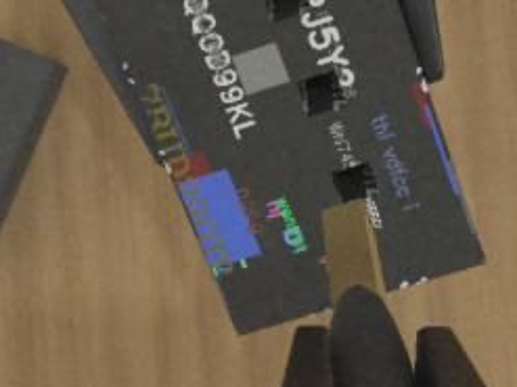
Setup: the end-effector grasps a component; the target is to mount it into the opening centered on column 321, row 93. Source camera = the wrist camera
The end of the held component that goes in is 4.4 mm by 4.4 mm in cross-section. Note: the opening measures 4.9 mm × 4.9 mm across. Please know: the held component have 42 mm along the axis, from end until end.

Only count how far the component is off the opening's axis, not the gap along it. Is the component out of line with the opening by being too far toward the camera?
No
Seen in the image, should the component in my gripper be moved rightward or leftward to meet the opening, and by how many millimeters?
Leftward, 0.9 mm
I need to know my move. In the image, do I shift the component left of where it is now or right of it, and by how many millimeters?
Left of it, 0.9 mm
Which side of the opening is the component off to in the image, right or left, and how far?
Right, 0.9 mm
